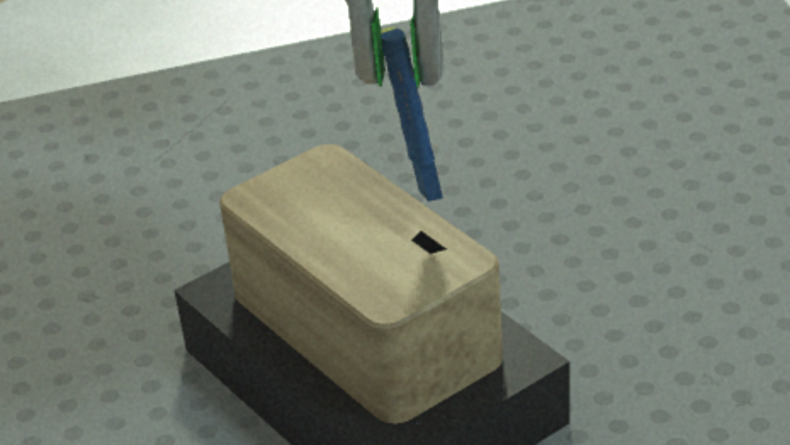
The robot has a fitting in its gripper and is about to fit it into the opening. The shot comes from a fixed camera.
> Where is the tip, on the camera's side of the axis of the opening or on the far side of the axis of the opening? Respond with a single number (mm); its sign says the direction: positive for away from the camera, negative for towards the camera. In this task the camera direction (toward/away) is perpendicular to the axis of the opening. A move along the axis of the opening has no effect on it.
3.8

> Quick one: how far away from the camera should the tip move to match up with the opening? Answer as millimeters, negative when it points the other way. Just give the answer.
-3.8

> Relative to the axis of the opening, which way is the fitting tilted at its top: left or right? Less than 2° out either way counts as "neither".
Left

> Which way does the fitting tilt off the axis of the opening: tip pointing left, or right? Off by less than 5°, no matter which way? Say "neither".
Right

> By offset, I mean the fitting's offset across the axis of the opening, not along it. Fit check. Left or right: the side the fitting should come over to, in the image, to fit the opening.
Left

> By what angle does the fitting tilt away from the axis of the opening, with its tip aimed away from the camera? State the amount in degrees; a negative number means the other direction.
-11

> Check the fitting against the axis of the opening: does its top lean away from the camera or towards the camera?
Away

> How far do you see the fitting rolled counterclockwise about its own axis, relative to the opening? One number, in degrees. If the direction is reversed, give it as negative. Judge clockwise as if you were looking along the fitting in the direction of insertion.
-18

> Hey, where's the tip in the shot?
(430, 194)

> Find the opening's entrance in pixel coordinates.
(427, 243)

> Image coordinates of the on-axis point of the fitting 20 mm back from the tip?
(408, 102)

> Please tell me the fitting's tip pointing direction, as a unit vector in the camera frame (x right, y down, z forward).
[0.22, 0.83, 0.52]

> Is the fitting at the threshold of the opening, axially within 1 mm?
No

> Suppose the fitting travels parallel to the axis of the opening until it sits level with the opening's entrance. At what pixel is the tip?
(432, 231)
